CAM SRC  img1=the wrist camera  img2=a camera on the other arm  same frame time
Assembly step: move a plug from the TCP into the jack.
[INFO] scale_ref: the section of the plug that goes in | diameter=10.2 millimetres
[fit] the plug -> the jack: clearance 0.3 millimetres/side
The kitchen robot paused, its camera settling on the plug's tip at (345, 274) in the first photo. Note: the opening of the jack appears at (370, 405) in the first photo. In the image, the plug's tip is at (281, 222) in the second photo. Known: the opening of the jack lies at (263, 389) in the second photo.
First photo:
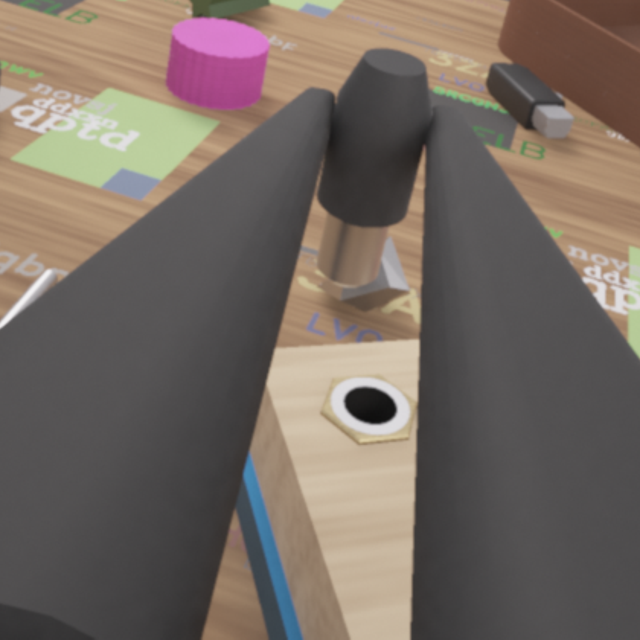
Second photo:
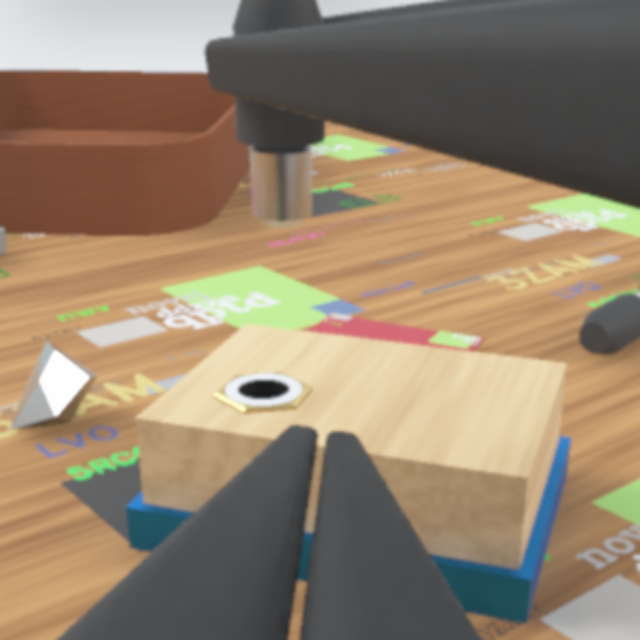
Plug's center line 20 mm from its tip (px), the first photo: (369, 168)
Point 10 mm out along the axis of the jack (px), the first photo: (381, 364)
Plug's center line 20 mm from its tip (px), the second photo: (280, 101)
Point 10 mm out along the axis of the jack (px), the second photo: (262, 343)
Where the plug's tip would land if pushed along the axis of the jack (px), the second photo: (286, 431)
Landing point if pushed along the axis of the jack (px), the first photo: (302, 458)
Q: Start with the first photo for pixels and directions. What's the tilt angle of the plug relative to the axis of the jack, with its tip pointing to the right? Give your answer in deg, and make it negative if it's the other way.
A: 0
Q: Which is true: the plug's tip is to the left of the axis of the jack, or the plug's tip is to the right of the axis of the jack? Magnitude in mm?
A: 9.9 mm left
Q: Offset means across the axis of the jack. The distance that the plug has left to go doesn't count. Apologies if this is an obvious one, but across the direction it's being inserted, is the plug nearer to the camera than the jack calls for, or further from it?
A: nearer
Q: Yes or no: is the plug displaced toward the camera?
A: Yes
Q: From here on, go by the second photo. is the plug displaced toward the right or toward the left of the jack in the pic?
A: toward the right
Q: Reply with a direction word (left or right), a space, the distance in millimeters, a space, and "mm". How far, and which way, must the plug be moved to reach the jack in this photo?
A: left 4.2 mm
